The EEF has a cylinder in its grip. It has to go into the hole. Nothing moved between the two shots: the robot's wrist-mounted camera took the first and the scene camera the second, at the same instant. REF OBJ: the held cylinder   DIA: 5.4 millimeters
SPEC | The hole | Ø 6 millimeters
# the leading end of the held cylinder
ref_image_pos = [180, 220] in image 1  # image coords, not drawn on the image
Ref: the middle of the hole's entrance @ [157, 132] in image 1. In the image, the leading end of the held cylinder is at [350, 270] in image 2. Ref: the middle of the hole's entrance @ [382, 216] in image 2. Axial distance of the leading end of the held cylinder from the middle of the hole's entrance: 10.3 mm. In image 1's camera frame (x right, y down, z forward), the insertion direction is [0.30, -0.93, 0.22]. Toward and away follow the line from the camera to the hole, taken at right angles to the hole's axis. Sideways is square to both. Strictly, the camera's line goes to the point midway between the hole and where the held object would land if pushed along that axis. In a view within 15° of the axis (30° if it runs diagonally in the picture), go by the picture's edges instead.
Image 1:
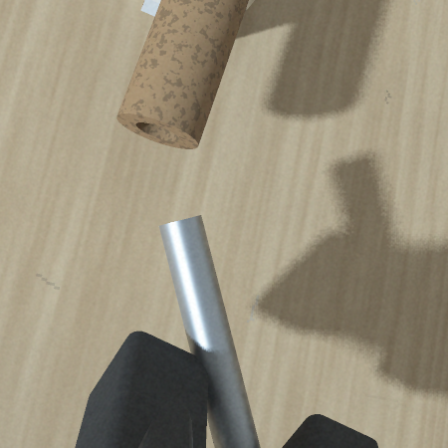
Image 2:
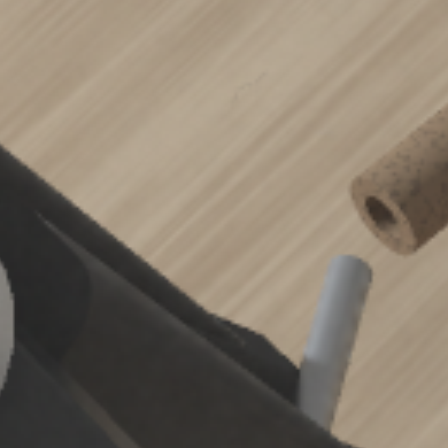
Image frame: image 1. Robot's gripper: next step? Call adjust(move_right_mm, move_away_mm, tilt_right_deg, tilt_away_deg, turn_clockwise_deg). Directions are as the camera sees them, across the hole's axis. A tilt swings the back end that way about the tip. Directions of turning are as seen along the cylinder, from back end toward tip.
adjust(-6.4, 2.7, -33, -6, 0)
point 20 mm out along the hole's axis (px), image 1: [104, 279]
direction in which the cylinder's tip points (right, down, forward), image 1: [-0.25, -0.97, 0.05]
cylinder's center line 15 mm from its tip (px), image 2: [323, 369]
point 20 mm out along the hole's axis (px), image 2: [262, 314]
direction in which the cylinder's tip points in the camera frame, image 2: [0.27, -0.59, 0.76]
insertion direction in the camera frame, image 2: [0.75, -0.48, 0.45]
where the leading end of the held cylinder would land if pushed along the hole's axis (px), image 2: [412, 219]
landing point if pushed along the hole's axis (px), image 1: [206, 143]
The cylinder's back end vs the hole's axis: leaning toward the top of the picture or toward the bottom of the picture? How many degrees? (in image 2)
down, 26°
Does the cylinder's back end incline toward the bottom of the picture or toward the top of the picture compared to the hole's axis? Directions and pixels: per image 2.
down
